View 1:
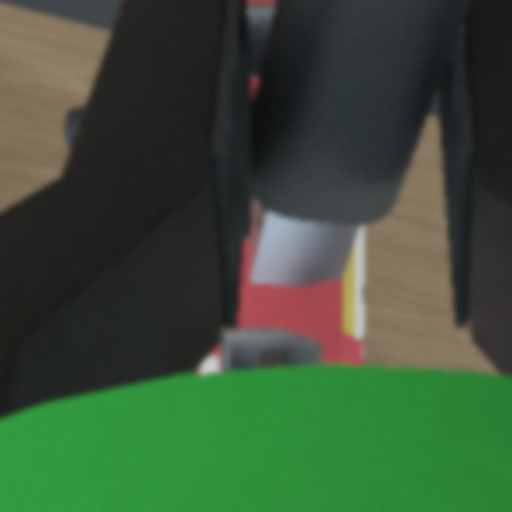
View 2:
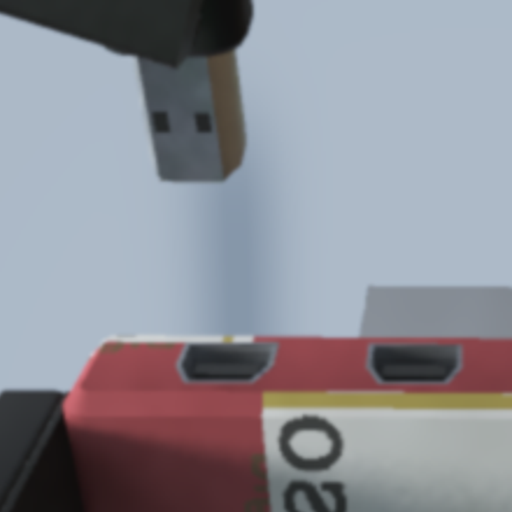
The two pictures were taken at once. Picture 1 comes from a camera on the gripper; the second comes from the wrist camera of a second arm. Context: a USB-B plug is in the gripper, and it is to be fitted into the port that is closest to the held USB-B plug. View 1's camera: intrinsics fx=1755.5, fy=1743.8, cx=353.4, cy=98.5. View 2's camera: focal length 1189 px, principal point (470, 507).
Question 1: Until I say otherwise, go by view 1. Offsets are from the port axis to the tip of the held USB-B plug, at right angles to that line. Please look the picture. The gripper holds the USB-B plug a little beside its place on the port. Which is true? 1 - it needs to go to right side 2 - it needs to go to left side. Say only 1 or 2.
2

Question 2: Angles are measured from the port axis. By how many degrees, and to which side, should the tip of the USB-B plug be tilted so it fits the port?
10.8° to the right

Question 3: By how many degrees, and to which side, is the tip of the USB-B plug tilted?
10.8° to the left
